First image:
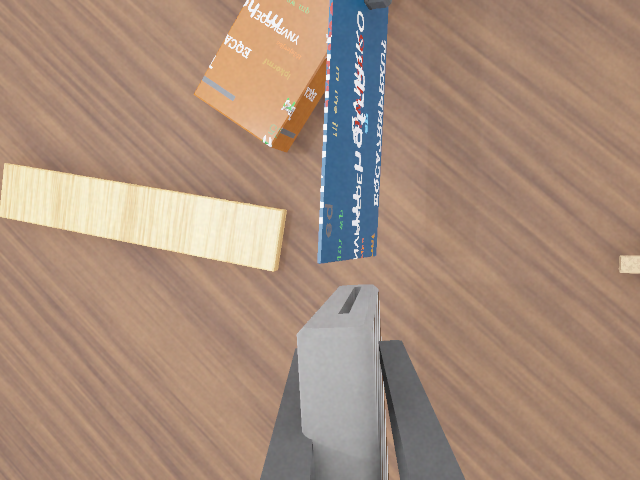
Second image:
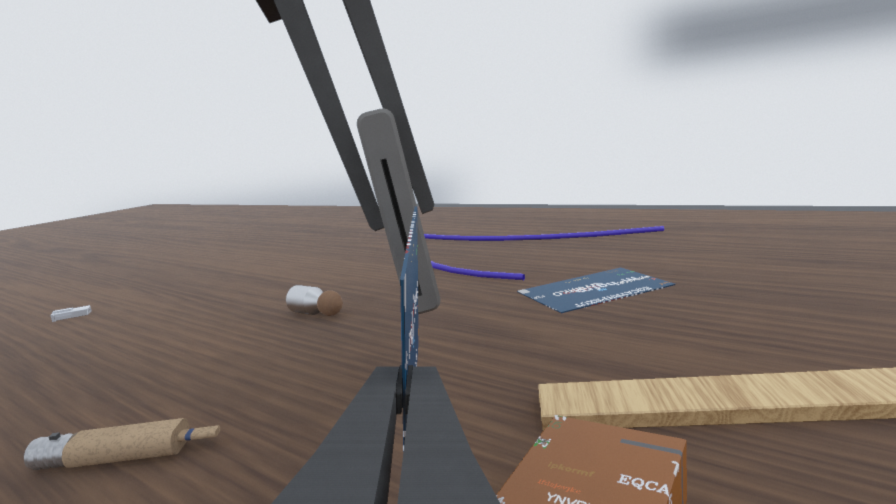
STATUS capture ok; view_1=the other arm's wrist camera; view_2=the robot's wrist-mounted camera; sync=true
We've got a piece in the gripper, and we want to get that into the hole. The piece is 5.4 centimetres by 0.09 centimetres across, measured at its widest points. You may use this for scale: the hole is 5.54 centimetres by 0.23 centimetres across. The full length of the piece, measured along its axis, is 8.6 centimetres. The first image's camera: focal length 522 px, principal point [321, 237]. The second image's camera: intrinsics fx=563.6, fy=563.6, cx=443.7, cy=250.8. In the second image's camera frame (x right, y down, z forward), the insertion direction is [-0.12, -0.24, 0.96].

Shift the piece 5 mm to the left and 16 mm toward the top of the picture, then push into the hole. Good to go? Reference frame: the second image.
Not yet. Swing the piece's back end 6° to the right, pivoting on its tip. Roll it 14° anticlockwise, as seen from its back end. Then make that move, and guide it straight in.
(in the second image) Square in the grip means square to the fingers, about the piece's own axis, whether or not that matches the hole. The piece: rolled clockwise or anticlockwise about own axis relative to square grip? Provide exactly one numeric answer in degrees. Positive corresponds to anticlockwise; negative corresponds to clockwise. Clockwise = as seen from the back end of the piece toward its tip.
0
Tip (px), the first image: [351, 259]
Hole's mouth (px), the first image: [352, 297]
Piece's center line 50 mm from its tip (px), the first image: [359, 90]
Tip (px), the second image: [416, 277]
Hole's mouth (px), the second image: [402, 229]
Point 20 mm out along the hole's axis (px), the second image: [404, 241]
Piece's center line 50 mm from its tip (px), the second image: [410, 329]
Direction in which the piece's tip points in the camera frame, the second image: [-0.01, -0.26, 0.97]
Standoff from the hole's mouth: 9 mm
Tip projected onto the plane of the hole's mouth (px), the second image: [415, 270]
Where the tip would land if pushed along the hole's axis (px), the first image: [353, 290]
